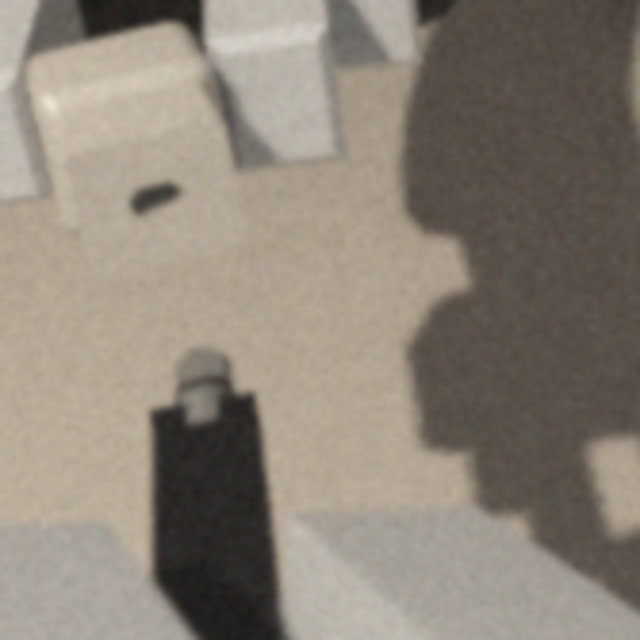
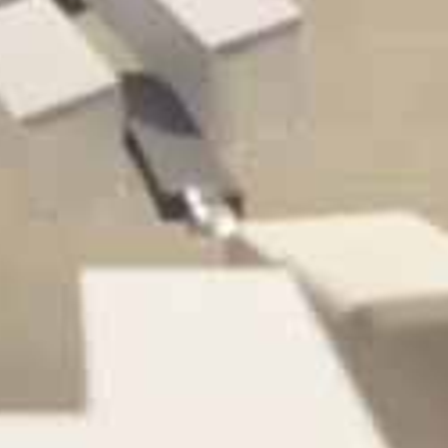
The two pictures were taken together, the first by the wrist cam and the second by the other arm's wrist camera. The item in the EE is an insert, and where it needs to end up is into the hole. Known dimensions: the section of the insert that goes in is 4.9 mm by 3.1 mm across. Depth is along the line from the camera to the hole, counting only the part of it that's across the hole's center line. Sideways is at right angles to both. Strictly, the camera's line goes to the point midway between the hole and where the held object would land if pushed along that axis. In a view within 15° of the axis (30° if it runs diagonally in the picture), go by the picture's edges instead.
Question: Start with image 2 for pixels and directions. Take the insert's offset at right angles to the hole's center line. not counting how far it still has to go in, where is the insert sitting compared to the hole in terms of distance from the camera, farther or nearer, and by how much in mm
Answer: farther, 2 mm

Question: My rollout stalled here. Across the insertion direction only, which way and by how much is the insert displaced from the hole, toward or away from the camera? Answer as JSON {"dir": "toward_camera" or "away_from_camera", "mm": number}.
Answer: {"dir": "away_from_camera", "mm": 2}

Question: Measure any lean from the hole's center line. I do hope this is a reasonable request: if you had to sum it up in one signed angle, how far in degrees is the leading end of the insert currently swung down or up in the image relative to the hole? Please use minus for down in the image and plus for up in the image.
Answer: -9°

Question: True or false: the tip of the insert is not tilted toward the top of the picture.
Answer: True

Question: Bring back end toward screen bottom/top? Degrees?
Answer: Toward screen bottom, 9°

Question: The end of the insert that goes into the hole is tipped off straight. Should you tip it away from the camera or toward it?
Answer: away

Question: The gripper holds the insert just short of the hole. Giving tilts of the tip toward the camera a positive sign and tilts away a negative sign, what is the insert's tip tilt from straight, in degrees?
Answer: +3°

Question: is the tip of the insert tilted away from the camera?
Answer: no

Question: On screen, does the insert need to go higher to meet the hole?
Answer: Yes

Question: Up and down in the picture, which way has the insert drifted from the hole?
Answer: Down
